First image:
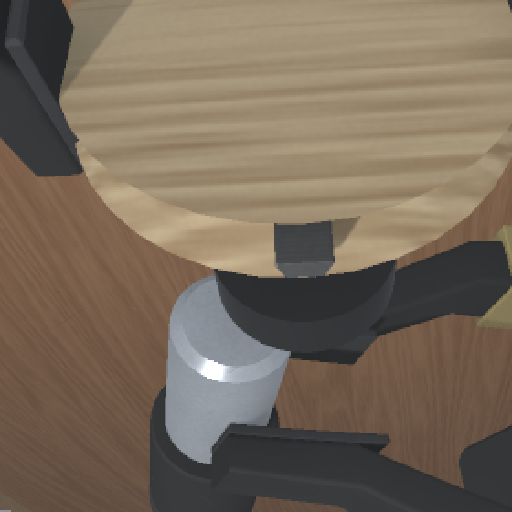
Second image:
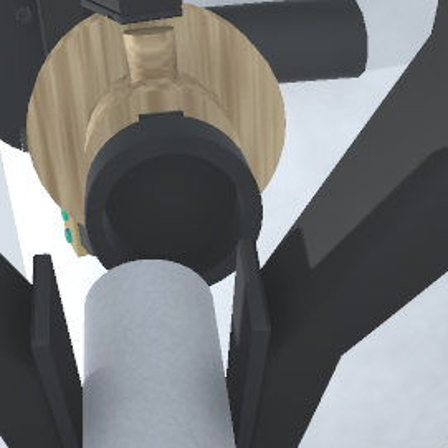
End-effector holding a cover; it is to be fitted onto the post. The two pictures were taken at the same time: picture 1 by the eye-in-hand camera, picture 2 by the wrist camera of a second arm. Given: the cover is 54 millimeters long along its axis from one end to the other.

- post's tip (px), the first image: (233, 320)
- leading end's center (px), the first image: (305, 274)
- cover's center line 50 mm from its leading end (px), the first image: (293, 49)
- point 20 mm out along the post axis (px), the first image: (246, 253)
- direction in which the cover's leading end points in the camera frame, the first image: [0.08, 0.65, 0.76]
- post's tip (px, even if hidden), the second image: (148, 300)
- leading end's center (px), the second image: (174, 219)
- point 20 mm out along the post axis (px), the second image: (143, 228)
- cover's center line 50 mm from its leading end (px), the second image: (155, 123)
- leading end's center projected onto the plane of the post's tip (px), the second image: (177, 245)
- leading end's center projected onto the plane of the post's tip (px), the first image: (299, 295)

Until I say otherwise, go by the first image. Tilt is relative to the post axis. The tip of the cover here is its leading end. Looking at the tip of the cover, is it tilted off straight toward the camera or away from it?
Away

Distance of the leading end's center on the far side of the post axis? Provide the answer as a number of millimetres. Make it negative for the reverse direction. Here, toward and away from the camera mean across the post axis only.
7.8

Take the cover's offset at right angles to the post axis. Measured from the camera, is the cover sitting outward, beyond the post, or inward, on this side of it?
Outward

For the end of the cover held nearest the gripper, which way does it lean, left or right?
left
